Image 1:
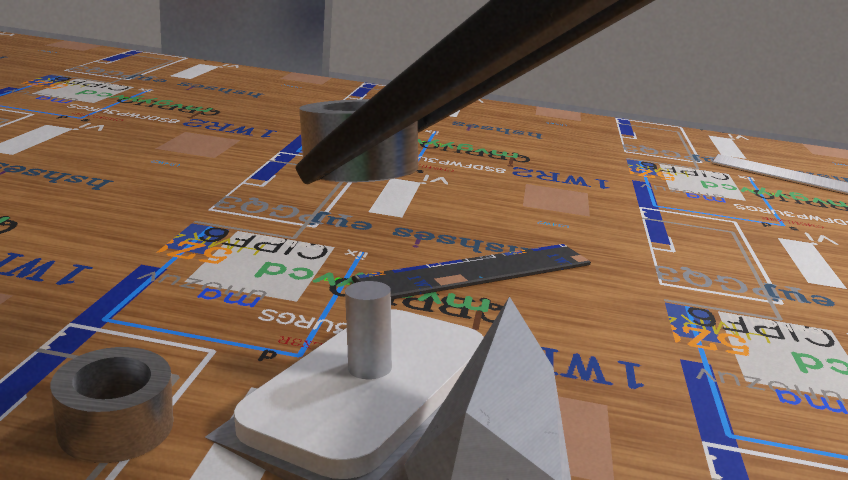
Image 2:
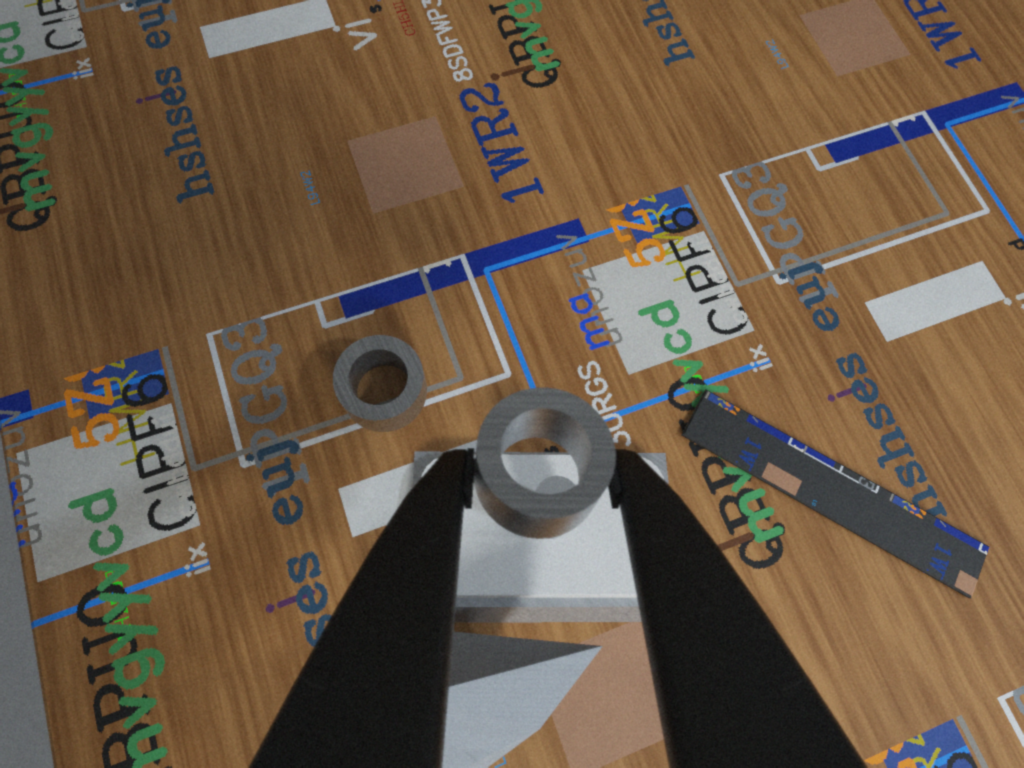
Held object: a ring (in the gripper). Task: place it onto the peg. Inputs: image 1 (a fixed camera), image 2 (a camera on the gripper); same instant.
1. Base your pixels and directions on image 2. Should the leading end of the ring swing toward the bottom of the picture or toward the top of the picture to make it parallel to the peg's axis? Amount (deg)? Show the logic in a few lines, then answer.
Leading end at [537, 476]
10 mm back along its center line: [542, 459]
If it were straight, that would be at [540, 461]
The difference has a component of 2.3 px toward the top of the picture
At about 4.67 px/mm, that's 2.3 / 4.67 = 0.5 mm
Its back end leans asin(0.5 / 10) = 3° that way, so its leading end points toward the bottom of the picture
Final answer: Up, 3°
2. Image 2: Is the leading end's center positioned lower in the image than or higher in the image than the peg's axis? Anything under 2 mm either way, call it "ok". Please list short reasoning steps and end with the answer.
Leading end at [537, 476], peg at [557, 497]
Gap along the axis ≈ 36.4 mm
Pushed straight on, it lands at [526, 515]
Its miss has a component of 18.1 px toward the bottom of the picture
Scale that way ≈ 3.67 px/mm
Offset = 18.1 / 3.67 = 4.9 mm
Final answer: Lower
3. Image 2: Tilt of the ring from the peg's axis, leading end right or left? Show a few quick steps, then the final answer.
Leading end at [537, 476]
10 mm back along its center line: [542, 459]
If it were straight, that would be at [540, 461]
The difference has a component of 2.1 px right
At about 4.87 px/mm, that's 2.1 / 4.87 = 0.4 mm
Its back end leans asin(0.4 / 10) = 2° that way, so its leading end points left
Final answer: Left
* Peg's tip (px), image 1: [367, 290]
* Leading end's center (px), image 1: [361, 170]
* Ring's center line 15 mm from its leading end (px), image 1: [358, 107]
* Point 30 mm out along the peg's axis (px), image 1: [364, 184]
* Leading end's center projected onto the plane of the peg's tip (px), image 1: [365, 305]
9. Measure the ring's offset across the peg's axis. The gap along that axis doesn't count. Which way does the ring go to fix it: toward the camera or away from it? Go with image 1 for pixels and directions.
Away from the camera, 9.7 mm.
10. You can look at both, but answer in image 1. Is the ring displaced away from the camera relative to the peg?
No
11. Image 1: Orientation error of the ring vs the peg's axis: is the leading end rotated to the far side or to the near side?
Near side
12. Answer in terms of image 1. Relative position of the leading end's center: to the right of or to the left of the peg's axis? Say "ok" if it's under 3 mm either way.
ok
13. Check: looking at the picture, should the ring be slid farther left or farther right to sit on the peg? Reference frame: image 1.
Farther right
